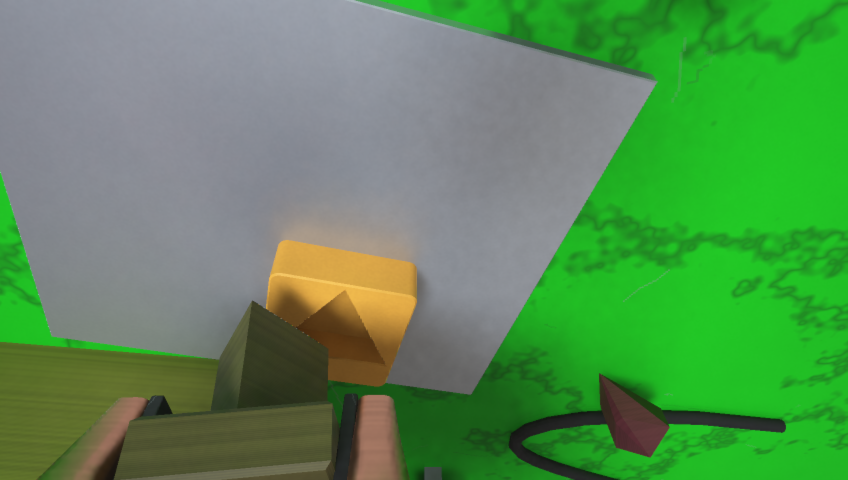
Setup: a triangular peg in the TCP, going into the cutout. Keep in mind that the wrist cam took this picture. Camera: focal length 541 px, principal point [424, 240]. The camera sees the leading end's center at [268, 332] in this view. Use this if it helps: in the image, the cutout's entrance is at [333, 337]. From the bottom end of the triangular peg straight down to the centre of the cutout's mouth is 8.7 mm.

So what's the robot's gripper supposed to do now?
Tilt the triangular peg's back end 6.2 degrees left and 5.5 degrees closer to the camera, pivoting on its leading end. Turn it 15.3 degrees clockwise, as seen from its back end. Shift the triangular peg 14.2 mm right and 9.9 mm farther from the camera. Then slide it straight in.
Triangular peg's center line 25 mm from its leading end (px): [254, 452]
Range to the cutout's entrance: 13.3 cm
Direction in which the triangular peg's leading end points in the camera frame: [-0.09, -0.76, 0.65]
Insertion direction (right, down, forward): [-0.01, -0.67, 0.74]
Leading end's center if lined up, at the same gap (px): [329, 368]
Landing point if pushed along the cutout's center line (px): [276, 300]
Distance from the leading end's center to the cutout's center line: 17.3 mm
